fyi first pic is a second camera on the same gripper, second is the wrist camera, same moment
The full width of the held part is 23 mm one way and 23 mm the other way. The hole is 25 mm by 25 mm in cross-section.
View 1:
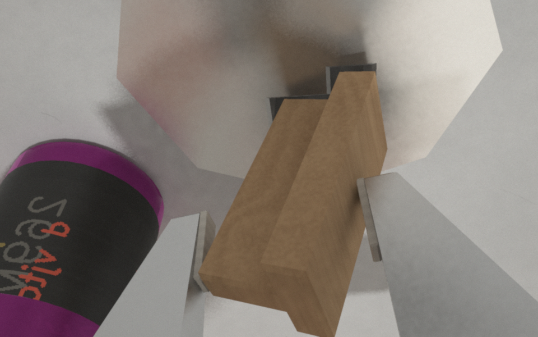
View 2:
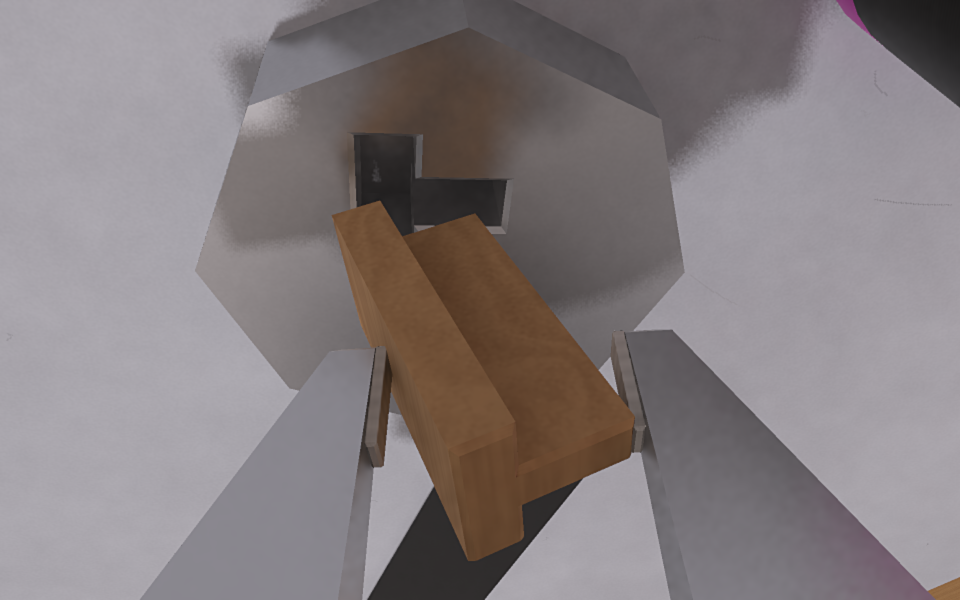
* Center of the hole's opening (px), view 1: (320, 112)
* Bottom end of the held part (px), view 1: (333, 109)
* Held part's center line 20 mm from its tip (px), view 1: (308, 172)
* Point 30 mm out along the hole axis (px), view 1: (323, 202)
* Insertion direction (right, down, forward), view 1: [0.06, -0.70, 0.71]
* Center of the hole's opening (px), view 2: (431, 206)
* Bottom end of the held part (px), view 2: (412, 249)
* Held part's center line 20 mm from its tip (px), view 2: (456, 322)
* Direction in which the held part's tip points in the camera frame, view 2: [-0.40, -0.58, 0.71]
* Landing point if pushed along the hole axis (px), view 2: (411, 229)
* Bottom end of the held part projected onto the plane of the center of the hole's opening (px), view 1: (332, 95)
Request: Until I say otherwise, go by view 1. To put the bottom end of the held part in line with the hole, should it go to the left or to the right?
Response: Left
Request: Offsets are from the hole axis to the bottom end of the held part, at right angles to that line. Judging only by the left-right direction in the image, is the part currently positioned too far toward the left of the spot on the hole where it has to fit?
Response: No
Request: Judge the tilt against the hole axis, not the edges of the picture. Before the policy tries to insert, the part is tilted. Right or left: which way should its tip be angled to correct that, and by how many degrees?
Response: Left, 18 degrees
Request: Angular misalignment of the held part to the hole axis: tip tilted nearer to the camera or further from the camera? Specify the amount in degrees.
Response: 4° nearer
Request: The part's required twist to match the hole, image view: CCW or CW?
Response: CW
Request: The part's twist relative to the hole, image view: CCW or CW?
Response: CCW
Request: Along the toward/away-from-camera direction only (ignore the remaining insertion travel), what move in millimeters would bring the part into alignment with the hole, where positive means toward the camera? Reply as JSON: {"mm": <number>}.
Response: {"mm": -5}
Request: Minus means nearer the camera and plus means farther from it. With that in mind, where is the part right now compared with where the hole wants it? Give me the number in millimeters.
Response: -5 mm
